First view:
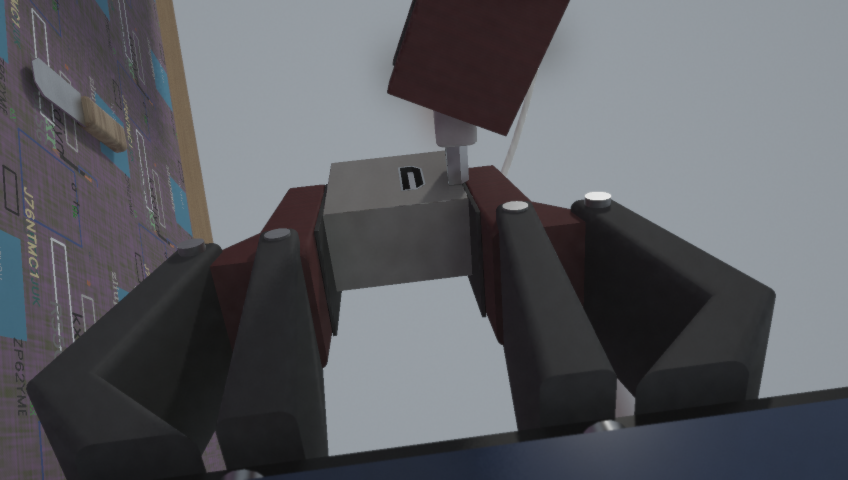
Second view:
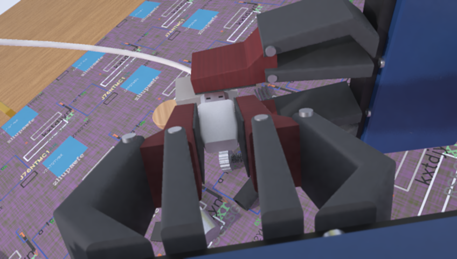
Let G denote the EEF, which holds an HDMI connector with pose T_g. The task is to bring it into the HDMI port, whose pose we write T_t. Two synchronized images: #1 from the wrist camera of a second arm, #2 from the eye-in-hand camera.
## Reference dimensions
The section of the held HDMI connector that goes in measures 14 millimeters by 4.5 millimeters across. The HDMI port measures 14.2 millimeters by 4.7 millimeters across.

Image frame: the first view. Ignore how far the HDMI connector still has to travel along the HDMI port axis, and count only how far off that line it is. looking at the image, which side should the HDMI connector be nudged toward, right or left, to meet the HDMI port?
left
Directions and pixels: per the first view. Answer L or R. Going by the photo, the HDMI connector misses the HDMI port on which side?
R
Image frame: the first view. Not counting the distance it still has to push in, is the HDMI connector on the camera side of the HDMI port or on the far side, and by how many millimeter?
On the camera side, 2.5 mm.
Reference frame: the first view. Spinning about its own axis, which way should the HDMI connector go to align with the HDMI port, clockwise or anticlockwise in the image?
It should go anticlockwise.
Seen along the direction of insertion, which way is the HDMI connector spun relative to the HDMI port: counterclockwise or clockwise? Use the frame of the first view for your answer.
It's spun clockwise.
